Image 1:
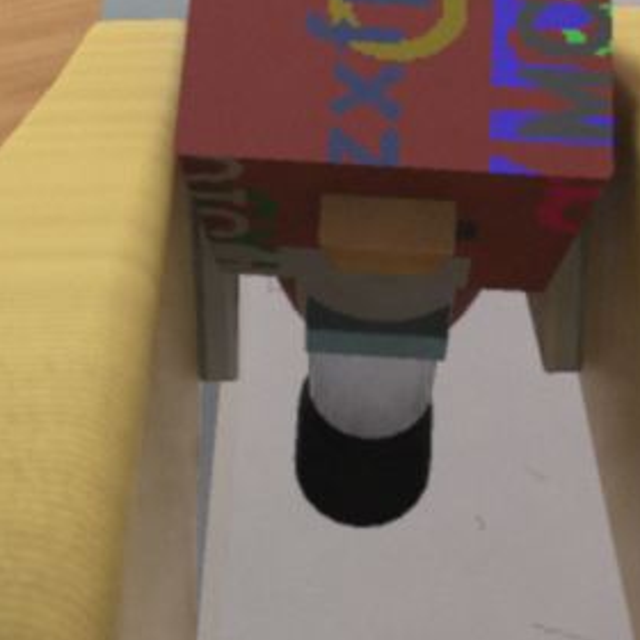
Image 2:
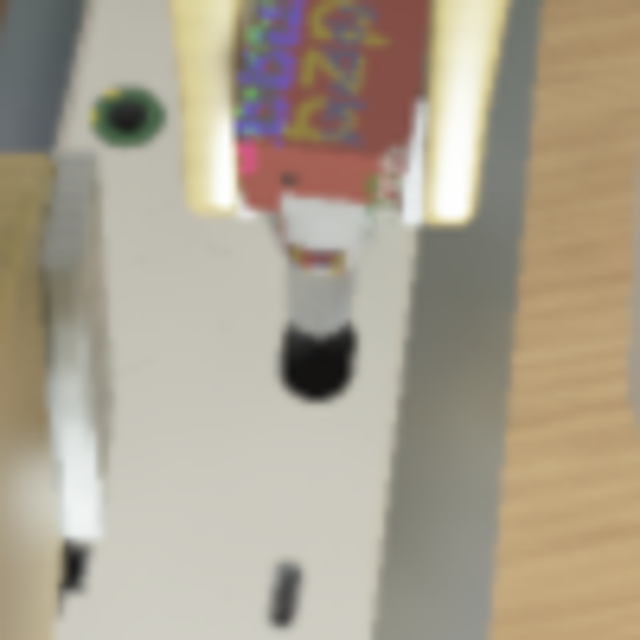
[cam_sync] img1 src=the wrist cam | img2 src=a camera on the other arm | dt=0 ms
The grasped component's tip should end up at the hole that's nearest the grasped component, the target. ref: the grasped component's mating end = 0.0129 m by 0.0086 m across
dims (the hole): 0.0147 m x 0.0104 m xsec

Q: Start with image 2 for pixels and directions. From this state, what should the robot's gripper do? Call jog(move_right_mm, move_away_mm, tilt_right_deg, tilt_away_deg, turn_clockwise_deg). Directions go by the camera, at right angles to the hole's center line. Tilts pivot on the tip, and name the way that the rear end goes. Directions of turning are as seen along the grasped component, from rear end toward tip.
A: jog(0.2, 0.0, 0, 0, 0)

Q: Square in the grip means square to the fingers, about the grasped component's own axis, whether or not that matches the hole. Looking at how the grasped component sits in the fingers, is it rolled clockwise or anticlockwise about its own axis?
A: clockwise
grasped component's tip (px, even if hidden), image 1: [372, 352]
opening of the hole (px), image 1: [364, 433]
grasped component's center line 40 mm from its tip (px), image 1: [394, 57]
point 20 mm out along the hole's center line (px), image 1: [370, 332]
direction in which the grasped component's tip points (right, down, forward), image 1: [0.02, 0.48, 0.88]
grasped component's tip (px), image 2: [320, 293]
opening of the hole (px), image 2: [318, 354]
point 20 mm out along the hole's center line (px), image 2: [322, 280]
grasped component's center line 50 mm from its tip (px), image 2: [333, 65]
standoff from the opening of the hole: 0.017 m
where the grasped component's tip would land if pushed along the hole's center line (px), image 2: [316, 354]
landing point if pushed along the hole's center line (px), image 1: [366, 434]
